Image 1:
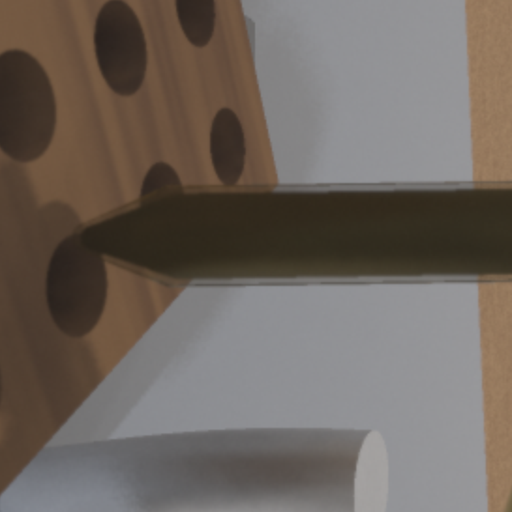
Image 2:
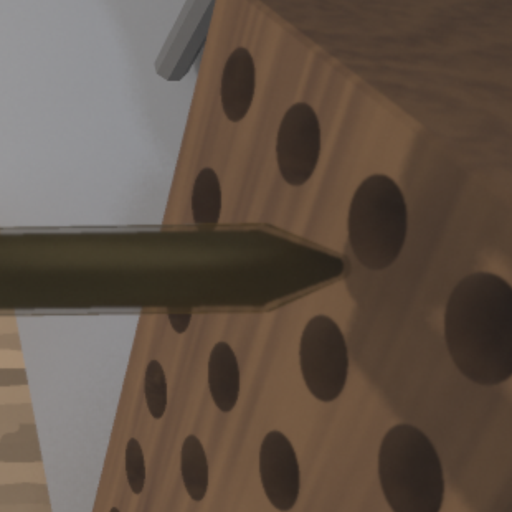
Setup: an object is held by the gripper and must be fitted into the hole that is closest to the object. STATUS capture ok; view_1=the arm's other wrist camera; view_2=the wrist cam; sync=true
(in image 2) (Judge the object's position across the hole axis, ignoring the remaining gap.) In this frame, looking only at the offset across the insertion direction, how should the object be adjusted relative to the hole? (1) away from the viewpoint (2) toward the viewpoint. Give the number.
2
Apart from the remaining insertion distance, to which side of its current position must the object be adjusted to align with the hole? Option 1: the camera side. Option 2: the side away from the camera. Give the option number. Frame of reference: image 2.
1
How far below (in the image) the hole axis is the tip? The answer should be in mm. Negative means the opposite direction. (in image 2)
5.3
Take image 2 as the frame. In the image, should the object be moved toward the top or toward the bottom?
Top
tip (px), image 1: (79, 237)
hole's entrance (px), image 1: (78, 285)
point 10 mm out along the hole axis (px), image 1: (170, 284)
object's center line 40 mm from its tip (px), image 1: (456, 232)
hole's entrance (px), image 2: (376, 222)
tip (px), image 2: (344, 266)
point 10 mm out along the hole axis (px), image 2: (291, 223)
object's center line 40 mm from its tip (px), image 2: (15, 271)
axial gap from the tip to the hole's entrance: 2.0 mm
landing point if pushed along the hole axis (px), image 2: (361, 266)
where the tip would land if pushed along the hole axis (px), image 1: (60, 238)
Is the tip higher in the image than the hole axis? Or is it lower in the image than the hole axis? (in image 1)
higher
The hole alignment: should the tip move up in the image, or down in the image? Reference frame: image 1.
down
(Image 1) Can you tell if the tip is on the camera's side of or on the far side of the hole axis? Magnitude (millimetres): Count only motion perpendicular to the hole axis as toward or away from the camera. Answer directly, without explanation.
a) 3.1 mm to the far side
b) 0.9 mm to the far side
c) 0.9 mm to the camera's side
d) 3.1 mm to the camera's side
d
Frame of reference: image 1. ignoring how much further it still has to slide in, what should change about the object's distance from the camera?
make it farther
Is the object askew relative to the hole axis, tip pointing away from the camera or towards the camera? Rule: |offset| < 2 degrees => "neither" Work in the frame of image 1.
neither
